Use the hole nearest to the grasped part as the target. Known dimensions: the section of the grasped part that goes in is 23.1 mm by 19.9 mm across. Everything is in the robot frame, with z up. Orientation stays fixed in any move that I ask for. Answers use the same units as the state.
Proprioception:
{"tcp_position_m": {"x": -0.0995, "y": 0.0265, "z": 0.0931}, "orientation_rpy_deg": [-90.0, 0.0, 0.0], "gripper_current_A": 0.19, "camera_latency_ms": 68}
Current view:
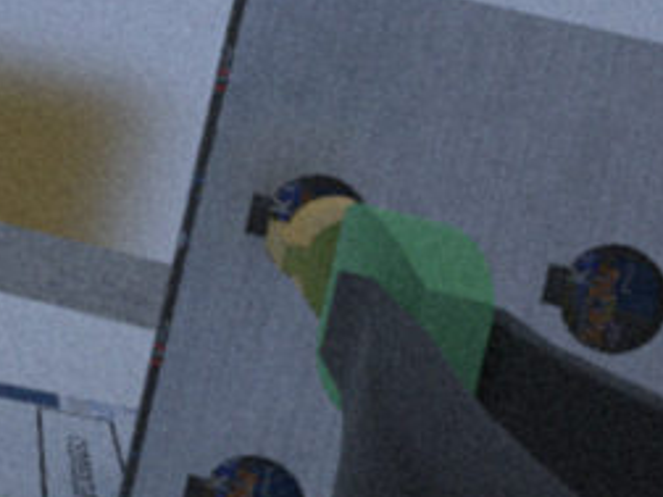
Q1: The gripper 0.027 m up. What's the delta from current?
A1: {"x": 0.0000, "y": 0.0000, "z": 0.0270}
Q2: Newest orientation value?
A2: [-90.0, 0.0, 0.0]
